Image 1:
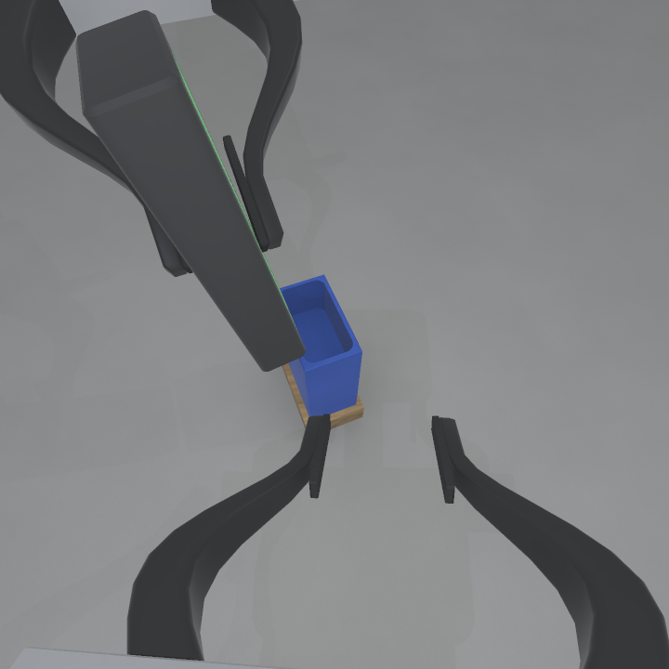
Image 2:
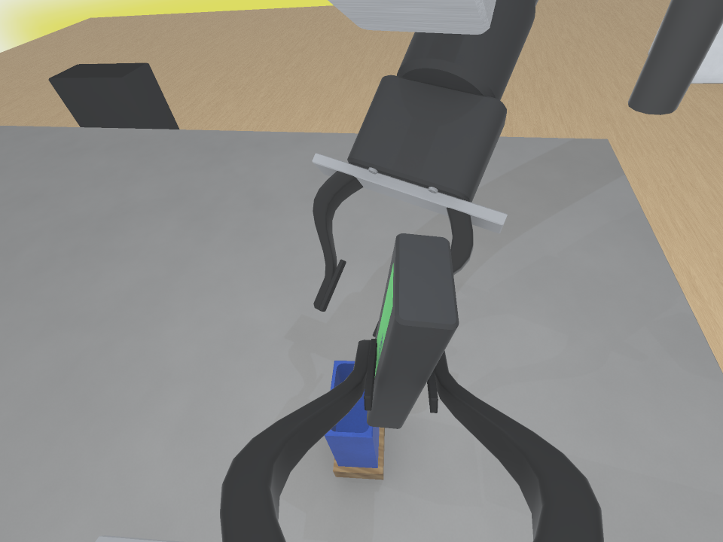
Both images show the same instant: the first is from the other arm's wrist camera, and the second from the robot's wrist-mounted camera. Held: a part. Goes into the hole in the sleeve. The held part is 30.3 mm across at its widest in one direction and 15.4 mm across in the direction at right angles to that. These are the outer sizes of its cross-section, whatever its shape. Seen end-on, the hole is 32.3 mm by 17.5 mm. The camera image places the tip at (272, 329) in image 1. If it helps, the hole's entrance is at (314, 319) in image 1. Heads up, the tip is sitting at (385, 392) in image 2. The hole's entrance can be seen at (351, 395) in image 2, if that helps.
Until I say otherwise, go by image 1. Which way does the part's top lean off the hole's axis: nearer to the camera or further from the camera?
Further
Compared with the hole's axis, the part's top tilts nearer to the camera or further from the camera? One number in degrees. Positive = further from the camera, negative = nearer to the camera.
2
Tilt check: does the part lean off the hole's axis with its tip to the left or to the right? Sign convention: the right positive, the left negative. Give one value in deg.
9
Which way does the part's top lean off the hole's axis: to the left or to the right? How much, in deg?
Left, 9°
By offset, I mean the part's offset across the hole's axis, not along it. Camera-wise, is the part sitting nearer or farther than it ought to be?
nearer
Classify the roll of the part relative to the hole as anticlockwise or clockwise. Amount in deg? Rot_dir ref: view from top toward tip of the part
0°
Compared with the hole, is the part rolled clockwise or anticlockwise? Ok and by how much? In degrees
0°
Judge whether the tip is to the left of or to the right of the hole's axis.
Left
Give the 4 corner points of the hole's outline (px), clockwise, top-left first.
(276, 292), (321, 278), (356, 348), (307, 365)
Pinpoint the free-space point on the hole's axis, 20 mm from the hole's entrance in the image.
(312, 283)
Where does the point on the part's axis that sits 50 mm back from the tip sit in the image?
(211, 219)
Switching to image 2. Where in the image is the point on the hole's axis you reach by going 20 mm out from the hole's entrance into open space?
(346, 375)
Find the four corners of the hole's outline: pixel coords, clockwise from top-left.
(337, 363), (372, 364), (368, 433), (328, 431)
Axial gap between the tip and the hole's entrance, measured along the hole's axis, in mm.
3.1 mm
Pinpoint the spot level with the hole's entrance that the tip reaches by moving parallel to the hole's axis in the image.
(385, 395)
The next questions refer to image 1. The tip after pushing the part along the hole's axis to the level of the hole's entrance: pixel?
(273, 334)
